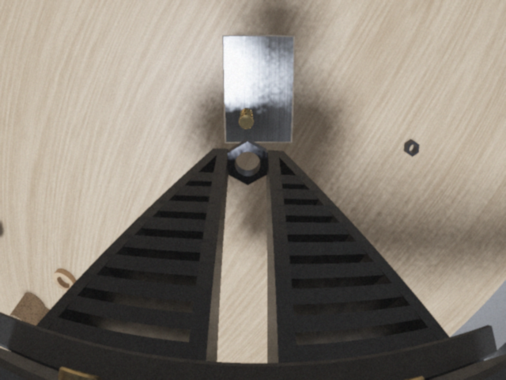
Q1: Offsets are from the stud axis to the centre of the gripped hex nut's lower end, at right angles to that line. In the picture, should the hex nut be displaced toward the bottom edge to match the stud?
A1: No
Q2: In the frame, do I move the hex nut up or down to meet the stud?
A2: up
